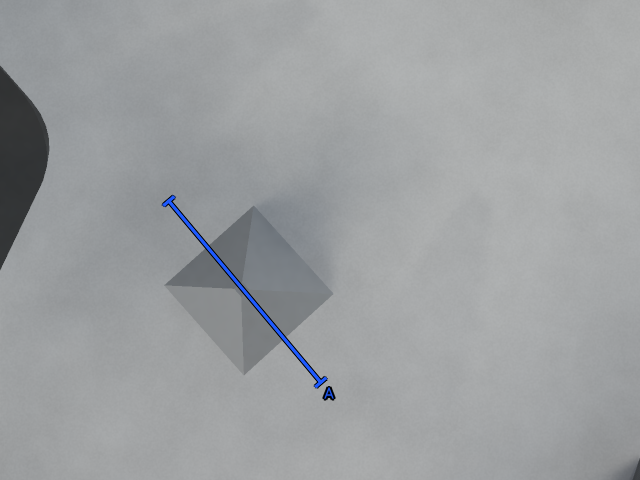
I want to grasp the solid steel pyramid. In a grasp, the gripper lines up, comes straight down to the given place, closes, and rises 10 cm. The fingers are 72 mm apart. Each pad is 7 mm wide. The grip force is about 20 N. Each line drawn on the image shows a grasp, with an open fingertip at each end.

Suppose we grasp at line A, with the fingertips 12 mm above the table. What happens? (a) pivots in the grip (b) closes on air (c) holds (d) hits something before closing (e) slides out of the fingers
e

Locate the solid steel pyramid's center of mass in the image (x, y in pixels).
(247, 289)
